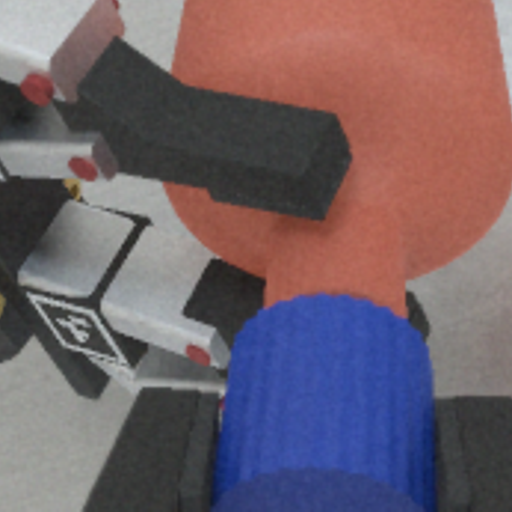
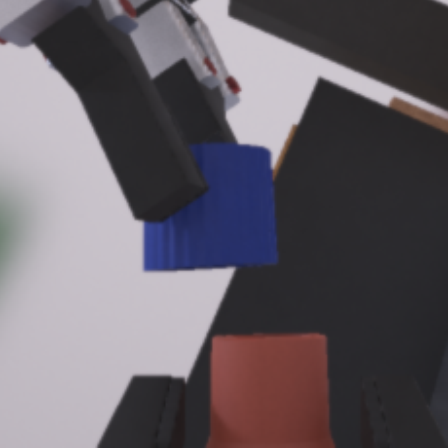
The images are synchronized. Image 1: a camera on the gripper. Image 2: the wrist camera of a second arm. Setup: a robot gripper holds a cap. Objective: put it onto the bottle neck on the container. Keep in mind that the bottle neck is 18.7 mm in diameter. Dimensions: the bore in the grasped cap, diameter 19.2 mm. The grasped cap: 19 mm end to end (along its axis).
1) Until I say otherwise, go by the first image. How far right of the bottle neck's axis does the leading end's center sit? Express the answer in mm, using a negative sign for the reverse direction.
0

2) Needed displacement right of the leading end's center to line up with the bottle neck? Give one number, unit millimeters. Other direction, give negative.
0

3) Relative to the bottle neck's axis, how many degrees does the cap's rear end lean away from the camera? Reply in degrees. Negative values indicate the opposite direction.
-2

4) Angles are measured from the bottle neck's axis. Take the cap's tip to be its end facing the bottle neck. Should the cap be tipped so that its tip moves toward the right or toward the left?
Its tip should move toward the left.

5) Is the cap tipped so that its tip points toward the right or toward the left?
Its tip points toward the right.

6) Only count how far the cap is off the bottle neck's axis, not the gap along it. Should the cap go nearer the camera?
No

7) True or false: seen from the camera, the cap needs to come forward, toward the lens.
False
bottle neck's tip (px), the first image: x=334, y=335
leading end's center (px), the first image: x=331, y=363
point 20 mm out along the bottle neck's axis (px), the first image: x=332, y=498
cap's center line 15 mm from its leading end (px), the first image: x=324, y=495
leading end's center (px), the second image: x=211, y=267
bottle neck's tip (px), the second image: x=269, y=335
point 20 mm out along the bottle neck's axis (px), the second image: x=267, y=209
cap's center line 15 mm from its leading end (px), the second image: x=208, y=179
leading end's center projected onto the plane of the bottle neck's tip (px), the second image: x=209, y=336
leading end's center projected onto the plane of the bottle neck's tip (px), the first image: x=332, y=282
